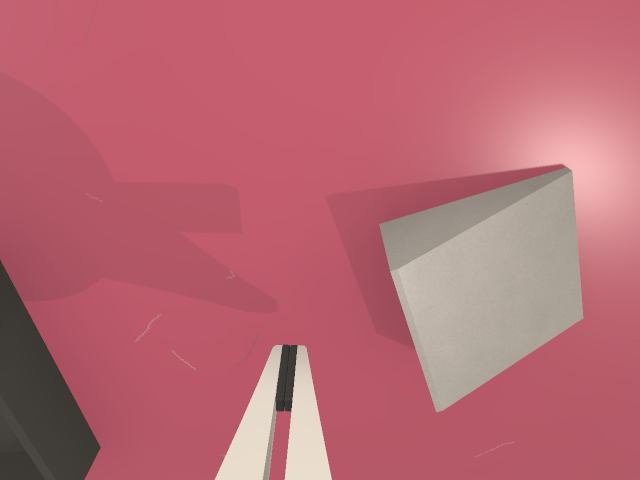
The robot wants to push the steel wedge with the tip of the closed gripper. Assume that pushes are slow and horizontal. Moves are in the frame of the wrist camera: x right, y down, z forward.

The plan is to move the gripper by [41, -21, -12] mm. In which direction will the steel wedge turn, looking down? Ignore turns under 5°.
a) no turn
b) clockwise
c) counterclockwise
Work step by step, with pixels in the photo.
The push goes from [290, 350] to [425, 290].
In the photo, it goes mostly right.
The center of mass is at [469, 293]. Projected to the push's height, it's at [475, 306].
The push's line passes above the center of mass.
Pushing right, above the center of mass, turns it clockwise.
Answer: b

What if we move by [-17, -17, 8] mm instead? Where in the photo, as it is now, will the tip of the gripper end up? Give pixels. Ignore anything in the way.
[241, 296]

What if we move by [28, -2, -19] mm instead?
[385, 360]

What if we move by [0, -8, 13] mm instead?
[292, 317]
